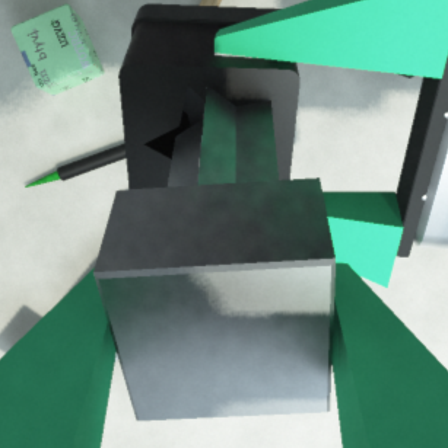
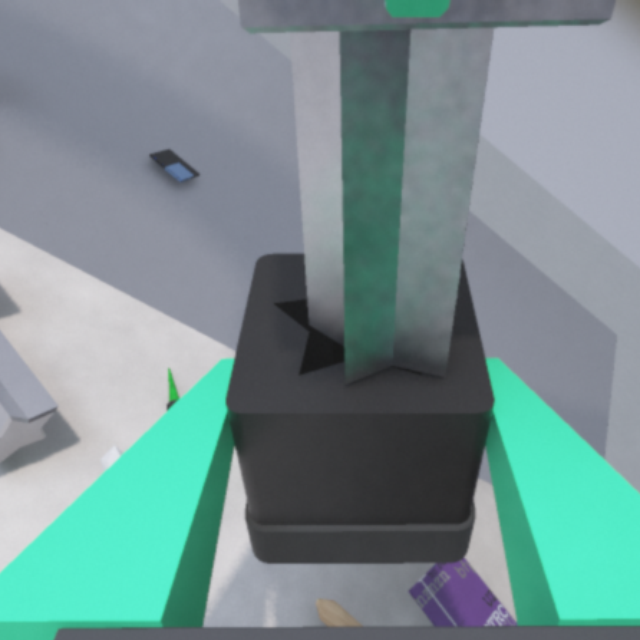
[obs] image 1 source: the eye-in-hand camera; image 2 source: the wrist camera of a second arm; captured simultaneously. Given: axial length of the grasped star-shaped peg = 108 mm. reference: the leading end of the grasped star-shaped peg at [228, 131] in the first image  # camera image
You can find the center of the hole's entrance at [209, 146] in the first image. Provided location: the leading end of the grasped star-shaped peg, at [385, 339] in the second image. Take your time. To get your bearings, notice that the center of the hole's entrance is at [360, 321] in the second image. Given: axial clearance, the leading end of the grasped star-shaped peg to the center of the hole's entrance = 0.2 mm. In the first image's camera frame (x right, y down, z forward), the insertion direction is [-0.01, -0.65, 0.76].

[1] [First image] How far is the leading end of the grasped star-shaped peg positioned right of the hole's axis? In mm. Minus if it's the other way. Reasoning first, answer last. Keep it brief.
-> Tip at [228, 131], hole at [209, 146]
Gap along the axis ≈ 0.2 mm
Pushed straight in, it lands at [228, 131]
Its miss has a component of 19.0 px right
Scale that way ≈ 2.76 px/mm
Offset = 19.0 / 2.76 = 6.9 mm
Final answer: +6.9
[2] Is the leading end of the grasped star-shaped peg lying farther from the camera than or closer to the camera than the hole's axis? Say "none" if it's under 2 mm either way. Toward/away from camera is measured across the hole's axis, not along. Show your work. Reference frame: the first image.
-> The first image: tip at [228, 131], hole at [209, 146]
The second image: tip at [385, 339], hole at [360, 321]
Let g be the gap along the axis, d the offset away from the first image's camera, and s the offset to the right in the first image
s ≈ 6.9 mm
In the first image it looks -5.8 mm out along the axis: 0.47 g + 0.88 d - 0.03 s = -5.8
In the second image it looks -4.3 mm out along the axis: 0.77 g + 0.02 d - 0.64 s = -4.3
Solving: g = 0.3 mm, d = -6.5 mm
Final answer: closer
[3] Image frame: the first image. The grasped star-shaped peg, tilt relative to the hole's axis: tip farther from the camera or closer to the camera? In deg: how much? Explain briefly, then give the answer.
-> Tip at [228, 131]
50 mm back along its center line: [227, 208]
If it were straight, that would be at [227, 209]
The difference has a component of 0.8 px closer to the camera
At about 2.81 px/mm, that's 0.8 / 2.81 = 0.3 mm
Its back end leans asin(0.3 / 50) = 0° that way
Final answer: 0°
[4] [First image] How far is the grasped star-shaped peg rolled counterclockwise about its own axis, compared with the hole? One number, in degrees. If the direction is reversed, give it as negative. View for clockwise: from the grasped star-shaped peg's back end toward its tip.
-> +6
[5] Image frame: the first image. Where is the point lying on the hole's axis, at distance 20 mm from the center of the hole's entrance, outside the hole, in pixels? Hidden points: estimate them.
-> [207, 174]
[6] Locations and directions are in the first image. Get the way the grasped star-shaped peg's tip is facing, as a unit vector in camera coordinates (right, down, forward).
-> [0.00, -0.64, 0.77]
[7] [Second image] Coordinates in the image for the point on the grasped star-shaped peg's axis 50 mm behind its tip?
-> [394, 139]
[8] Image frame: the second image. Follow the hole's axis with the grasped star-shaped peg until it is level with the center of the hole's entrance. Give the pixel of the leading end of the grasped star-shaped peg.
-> [385, 339]
